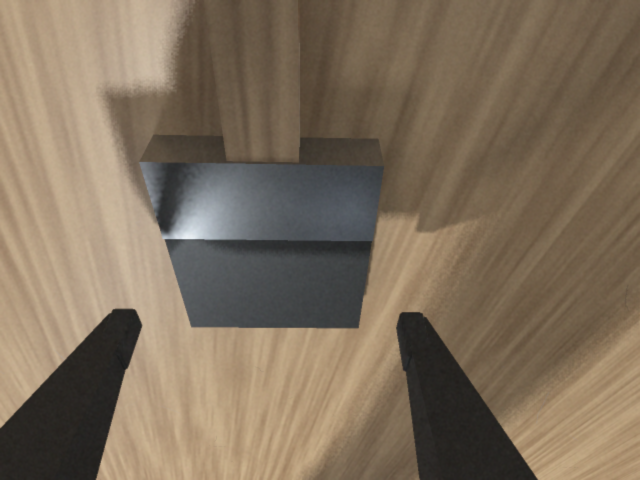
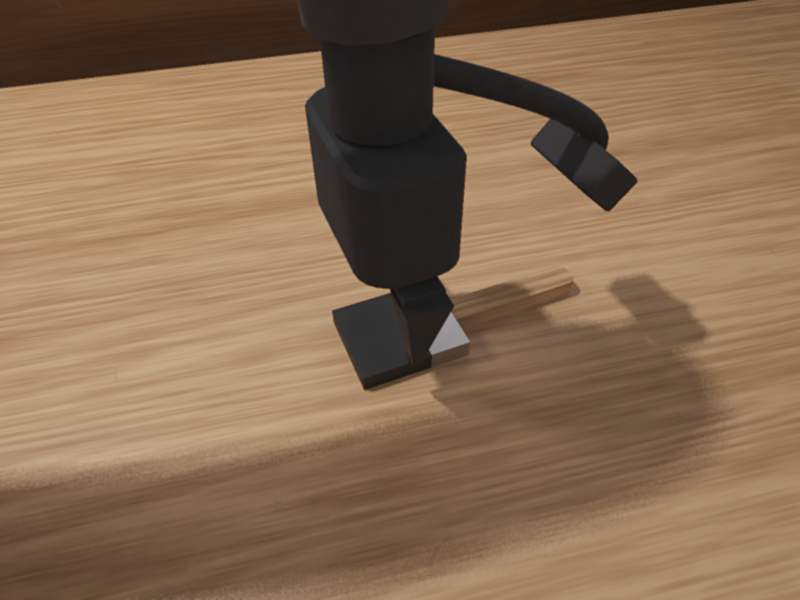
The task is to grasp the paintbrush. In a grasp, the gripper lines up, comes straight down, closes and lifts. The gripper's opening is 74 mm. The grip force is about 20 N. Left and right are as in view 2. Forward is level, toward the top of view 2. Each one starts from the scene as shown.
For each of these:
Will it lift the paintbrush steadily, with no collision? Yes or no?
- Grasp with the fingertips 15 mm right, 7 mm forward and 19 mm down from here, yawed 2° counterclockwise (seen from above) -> Yes
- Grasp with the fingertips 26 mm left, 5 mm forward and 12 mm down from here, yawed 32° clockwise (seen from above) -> No
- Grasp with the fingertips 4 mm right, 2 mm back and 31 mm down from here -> No
